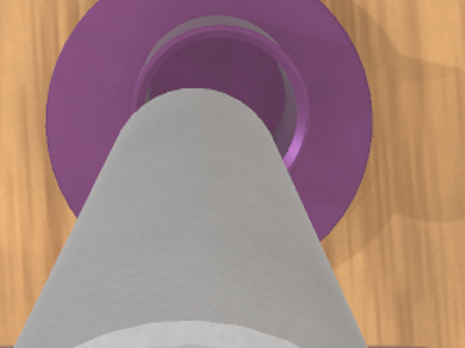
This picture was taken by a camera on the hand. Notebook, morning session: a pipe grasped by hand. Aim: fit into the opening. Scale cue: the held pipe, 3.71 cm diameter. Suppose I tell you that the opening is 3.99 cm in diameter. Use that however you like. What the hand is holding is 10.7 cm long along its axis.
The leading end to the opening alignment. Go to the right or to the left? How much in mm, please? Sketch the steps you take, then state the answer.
Leading end at (194, 174), opening at (221, 115)
Gap along the axis ≈ 29.9 mm
Pushed straight in, it lands at (194, 139)
Its miss has a component of 26.7 px to the left
Scale that way ≈ 3.89 px/mm
Offset = 26.7 / 3.89 = 6.9 mm
So: right, 6.9 mm

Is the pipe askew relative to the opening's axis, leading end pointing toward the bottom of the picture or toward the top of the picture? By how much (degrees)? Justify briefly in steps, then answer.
Leading end at (194, 174)
50 mm back along its center line: (193, 268)
If it were straight, that would be at (196, 277)
The difference has a component of 9.2 px toward the top of the picture
At about 6.86 px/mm, that's 9.2 / 6.86 = 1.3 mm
Its rear end leans asin(1.3 / 50) = 1° that way, so its leading end points toward the bottom of the picture
So: down, 1°

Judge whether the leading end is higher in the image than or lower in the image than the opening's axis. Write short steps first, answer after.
Leading end at (194, 174), opening at (221, 115)
Gap along the axis ≈ 29.9 mm
Pushed straight in, it lands at (194, 139)
Its miss has a component of 23.7 px toward the bottom of the picture
Scale that way ≈ 3.91 px/mm
Offset = 23.7 / 3.91 = 6.1 mm
So: lower
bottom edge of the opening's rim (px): (221, 193)
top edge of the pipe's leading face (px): (194, 88)
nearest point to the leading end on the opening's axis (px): (226, 146)
